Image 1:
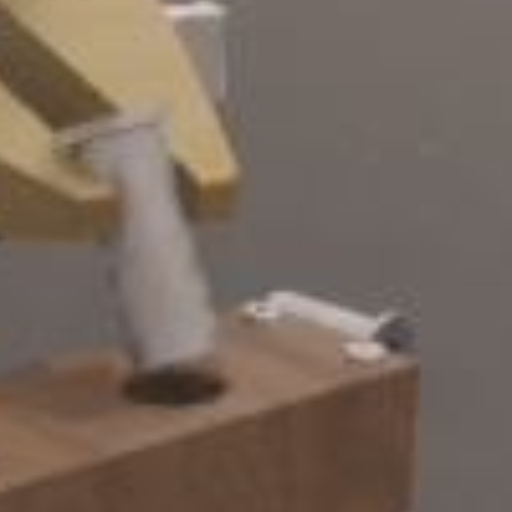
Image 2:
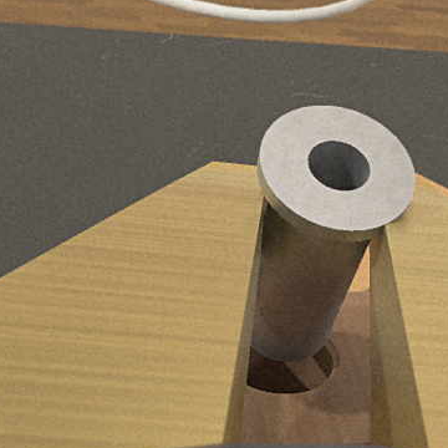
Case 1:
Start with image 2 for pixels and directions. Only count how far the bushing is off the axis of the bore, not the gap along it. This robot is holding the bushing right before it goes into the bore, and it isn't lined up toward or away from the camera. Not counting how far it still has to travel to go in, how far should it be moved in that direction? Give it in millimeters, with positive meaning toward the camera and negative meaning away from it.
+1.7 mm
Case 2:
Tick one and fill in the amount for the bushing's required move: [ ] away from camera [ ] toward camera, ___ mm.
Toward camera, 1.7 mm
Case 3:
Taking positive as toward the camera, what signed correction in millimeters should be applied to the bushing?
+1.7 mm
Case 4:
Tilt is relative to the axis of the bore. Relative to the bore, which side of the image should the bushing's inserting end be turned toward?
Right
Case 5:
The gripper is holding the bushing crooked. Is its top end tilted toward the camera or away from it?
toward
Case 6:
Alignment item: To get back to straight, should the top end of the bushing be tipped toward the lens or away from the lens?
The top end should be tipped 22° away from the lens.
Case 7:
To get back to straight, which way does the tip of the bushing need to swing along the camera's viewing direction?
Toward the camera
